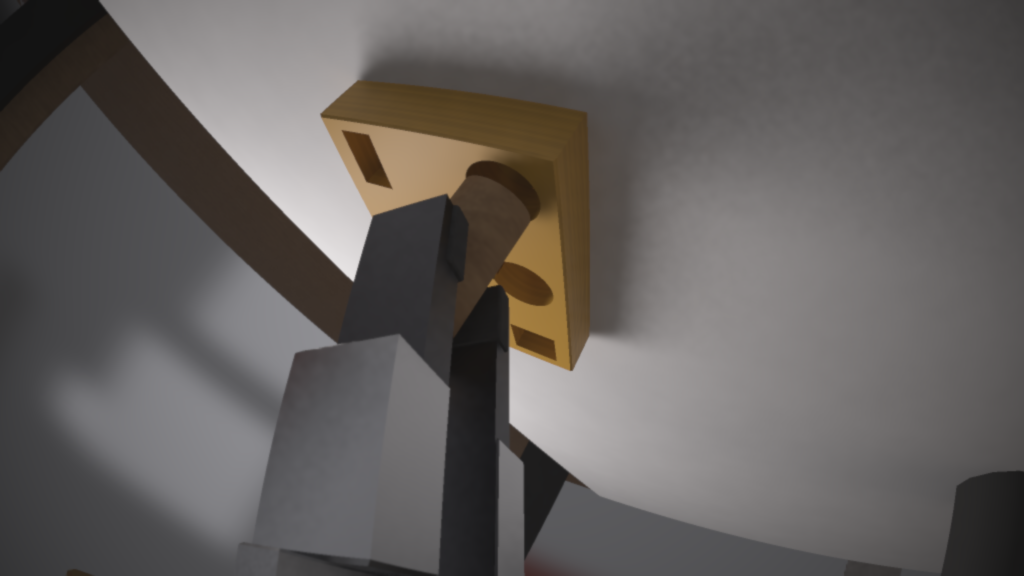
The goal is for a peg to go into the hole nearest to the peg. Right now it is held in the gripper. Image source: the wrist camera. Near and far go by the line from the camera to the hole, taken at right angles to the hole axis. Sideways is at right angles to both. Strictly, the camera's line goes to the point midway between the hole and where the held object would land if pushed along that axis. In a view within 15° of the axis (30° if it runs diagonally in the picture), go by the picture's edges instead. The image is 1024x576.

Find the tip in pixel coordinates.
[496, 202]
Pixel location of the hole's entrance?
[502, 193]
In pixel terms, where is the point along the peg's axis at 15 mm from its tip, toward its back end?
[471, 238]
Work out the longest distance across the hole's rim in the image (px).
84 px
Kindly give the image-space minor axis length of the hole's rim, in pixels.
49 px
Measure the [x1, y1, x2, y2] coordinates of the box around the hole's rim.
[465, 160, 540, 223]
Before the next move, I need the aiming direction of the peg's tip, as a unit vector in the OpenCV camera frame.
[0.52, -0.80, 0.29]
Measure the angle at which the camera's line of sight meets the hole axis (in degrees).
55°
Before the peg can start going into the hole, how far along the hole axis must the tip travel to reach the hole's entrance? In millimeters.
4 mm
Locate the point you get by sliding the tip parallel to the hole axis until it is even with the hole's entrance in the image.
[502, 194]
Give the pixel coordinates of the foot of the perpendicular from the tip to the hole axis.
[495, 201]
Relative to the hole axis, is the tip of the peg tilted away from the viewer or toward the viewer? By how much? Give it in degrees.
toward, 9°
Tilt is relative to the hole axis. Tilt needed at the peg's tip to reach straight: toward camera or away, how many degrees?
Away, 9°
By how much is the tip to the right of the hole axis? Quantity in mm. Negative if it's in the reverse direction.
0
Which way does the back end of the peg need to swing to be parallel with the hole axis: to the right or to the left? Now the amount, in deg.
right, 1°
